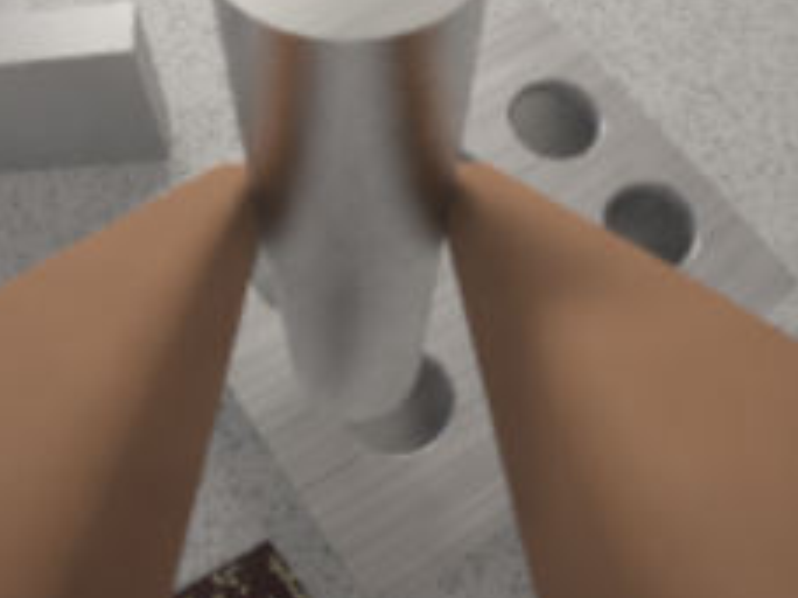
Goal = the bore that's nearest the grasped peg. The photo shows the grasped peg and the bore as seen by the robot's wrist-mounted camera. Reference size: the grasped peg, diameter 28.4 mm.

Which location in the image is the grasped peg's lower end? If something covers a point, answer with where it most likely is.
[355, 360]
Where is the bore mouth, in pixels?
[396, 400]
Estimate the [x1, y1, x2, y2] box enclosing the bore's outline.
[340, 347, 453, 454]
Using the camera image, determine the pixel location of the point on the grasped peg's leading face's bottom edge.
[355, 421]
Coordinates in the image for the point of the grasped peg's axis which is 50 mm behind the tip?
[354, 270]
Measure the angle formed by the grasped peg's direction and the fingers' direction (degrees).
48°
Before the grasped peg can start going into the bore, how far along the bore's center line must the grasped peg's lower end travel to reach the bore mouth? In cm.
Hard to tell from nearly end-on: roughly 2.20 to 4.50 cm. A look from the side would help.
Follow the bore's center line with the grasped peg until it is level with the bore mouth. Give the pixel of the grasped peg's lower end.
[355, 389]
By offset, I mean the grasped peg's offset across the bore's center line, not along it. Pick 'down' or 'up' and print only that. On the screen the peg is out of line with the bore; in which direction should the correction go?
down
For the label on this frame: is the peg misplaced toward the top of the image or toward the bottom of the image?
Top
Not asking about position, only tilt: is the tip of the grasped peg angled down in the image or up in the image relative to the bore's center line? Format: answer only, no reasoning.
Down
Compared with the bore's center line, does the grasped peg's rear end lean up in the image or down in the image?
Up
